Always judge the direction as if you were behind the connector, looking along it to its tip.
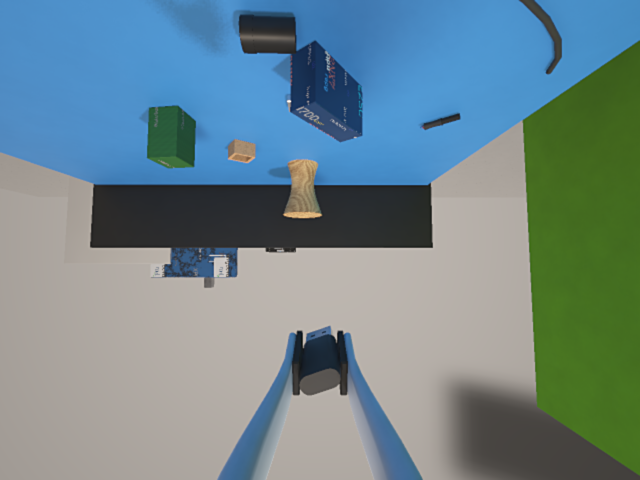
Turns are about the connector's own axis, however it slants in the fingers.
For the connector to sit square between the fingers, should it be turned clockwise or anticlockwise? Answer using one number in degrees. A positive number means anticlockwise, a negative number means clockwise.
-19
